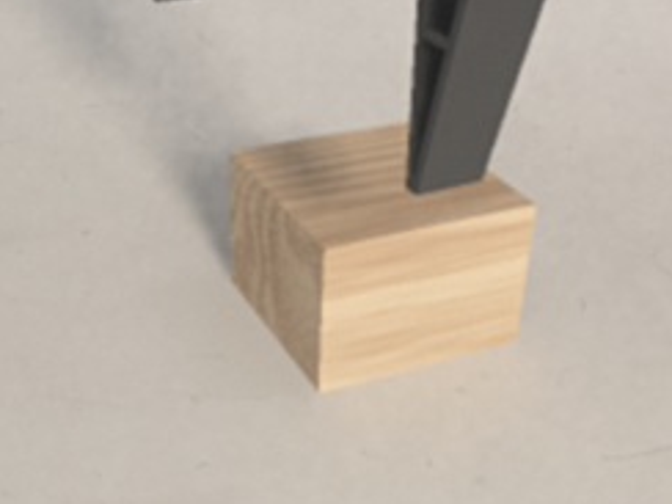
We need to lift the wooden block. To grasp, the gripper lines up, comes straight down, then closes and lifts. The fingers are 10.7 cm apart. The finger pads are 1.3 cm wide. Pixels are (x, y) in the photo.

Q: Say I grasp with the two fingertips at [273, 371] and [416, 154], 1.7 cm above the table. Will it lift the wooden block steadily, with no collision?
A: Yes
